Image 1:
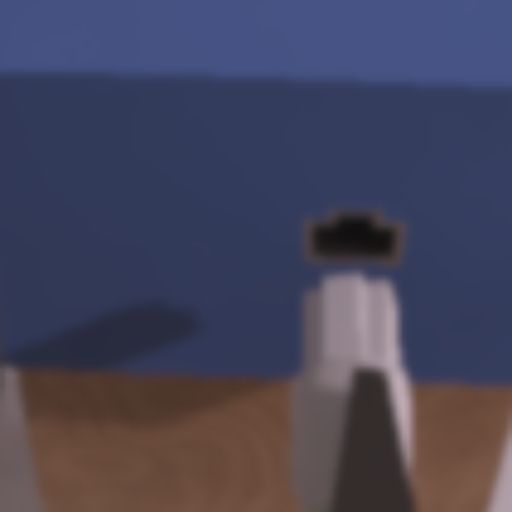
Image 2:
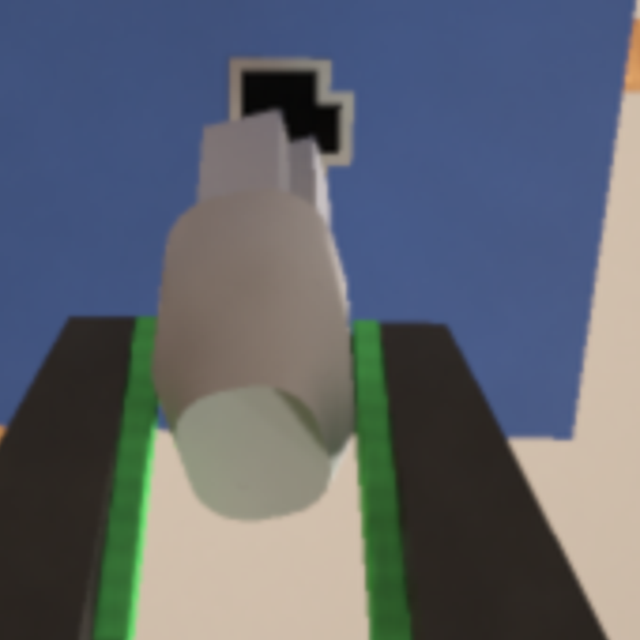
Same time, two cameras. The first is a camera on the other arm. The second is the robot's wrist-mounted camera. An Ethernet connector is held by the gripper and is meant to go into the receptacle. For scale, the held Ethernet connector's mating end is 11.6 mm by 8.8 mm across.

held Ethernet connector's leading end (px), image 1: [350, 299]
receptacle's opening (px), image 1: [353, 242]
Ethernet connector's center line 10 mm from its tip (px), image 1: [351, 356]
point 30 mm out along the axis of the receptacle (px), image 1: [354, 413]
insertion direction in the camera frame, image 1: [0.05, -0.78, 0.62]
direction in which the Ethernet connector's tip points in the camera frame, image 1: [0.05, -0.78, 0.62]
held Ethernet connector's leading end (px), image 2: [258, 174]
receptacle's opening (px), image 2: [278, 128]
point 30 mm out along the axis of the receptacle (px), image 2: [279, 319]
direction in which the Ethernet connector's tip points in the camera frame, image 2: [0.04, -0.48, 0.88]
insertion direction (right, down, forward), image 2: [0.04, -0.48, 0.88]
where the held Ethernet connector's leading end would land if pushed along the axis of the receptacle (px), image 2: [259, 124]
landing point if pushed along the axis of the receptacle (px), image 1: [350, 250]
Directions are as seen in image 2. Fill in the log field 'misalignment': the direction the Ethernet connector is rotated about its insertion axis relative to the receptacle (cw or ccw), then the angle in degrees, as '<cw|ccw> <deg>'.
ccw 16
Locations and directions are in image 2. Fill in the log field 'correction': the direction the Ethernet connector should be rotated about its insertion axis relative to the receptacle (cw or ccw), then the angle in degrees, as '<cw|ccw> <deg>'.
cw 16
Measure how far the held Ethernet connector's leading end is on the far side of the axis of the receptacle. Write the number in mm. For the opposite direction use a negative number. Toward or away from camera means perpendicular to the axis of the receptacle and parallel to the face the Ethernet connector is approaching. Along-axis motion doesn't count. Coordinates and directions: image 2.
-0.4
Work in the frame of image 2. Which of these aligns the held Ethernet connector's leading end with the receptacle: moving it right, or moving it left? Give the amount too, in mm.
1.8 mm right
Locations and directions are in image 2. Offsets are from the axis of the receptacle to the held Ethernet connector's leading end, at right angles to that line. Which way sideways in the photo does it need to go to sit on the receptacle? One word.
right
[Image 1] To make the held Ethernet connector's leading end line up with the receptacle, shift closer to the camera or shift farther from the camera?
closer
